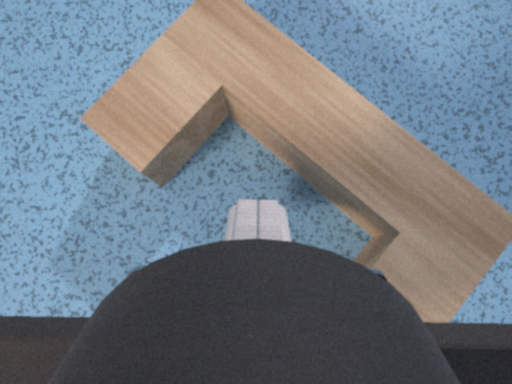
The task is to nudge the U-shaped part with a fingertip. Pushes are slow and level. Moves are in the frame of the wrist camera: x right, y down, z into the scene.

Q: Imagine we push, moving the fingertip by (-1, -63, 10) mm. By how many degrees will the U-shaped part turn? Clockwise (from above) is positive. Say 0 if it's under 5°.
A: 21
